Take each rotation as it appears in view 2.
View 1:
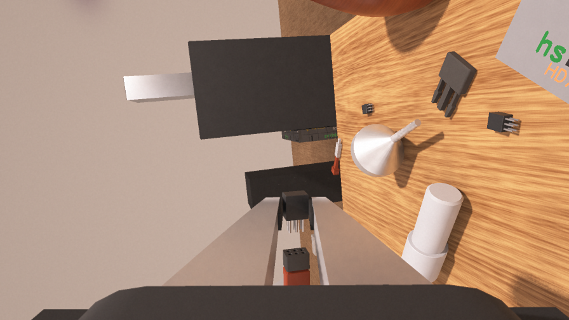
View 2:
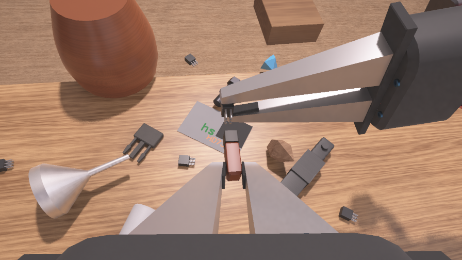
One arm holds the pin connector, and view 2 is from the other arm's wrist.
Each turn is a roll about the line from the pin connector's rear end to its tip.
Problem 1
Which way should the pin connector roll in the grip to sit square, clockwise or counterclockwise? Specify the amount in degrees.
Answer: Counterclockwise, 14°

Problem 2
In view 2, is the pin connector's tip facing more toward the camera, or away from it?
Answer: Toward

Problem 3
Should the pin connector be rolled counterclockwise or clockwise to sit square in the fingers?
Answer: Counterclockwise
